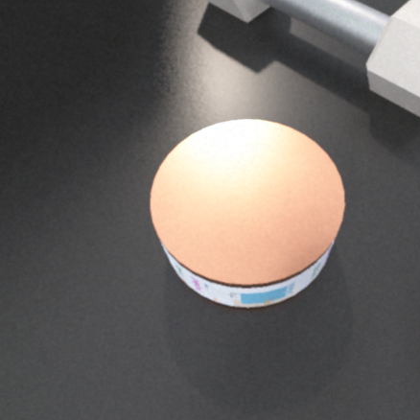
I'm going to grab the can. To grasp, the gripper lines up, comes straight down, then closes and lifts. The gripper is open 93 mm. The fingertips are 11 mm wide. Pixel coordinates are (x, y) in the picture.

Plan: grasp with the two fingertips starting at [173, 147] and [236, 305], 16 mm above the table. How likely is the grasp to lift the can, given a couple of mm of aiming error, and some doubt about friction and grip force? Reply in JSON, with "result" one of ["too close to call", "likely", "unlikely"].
{"result": "too close to call"}
